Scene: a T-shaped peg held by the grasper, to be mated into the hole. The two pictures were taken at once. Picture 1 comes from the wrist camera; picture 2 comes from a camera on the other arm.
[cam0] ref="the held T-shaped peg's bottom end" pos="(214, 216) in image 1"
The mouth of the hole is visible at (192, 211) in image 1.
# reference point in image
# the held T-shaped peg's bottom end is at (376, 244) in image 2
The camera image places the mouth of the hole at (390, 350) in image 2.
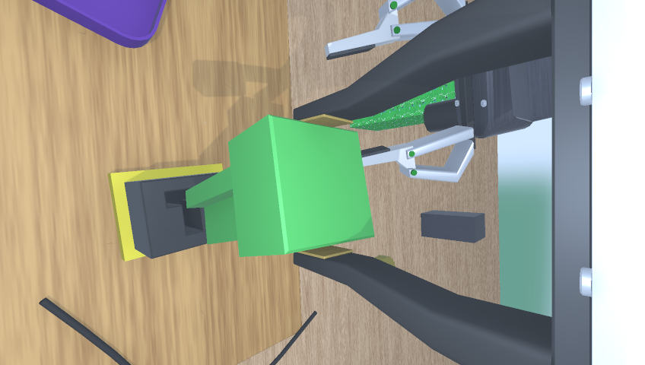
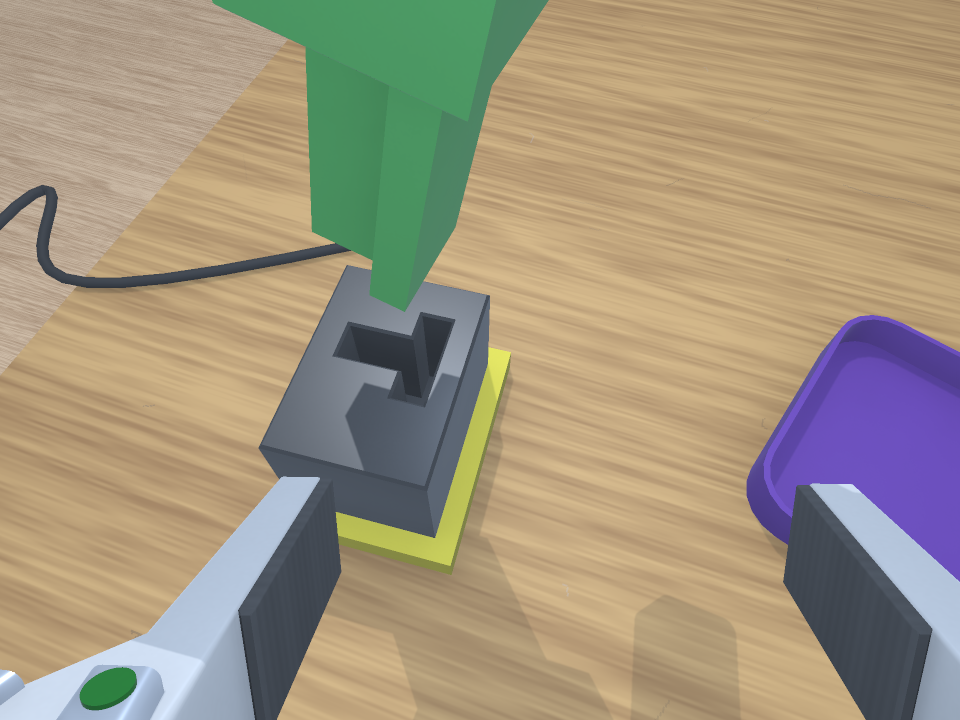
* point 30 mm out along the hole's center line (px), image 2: (379, 298)
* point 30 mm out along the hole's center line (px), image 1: (208, 213)
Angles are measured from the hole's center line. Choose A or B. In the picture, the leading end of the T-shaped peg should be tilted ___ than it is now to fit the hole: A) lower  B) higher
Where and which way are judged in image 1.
B
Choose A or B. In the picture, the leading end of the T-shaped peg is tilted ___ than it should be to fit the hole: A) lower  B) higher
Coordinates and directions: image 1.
A
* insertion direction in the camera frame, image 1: [-0.69, 0.00, 0.72]
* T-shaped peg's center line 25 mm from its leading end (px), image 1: (230, 211)
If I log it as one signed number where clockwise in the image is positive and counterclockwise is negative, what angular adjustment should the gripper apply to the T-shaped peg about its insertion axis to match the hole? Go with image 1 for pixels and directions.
-8°
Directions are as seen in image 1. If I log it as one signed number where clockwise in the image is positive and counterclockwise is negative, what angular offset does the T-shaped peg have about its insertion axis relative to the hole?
8°
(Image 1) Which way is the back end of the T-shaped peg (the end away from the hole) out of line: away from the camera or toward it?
Toward it
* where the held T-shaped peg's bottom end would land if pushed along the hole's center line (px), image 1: (186, 212)
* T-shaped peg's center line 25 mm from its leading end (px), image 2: (382, 185)
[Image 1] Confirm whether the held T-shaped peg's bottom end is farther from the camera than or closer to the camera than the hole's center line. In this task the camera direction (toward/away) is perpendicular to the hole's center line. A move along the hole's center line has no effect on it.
closer
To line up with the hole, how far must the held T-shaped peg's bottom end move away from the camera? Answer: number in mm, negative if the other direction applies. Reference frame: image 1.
4.6
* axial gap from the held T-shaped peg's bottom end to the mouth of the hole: 49.8 mm
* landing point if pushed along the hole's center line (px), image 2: (394, 339)
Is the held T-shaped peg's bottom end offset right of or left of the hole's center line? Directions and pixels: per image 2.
right
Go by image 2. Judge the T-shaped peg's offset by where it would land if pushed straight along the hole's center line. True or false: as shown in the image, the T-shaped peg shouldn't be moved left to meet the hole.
False
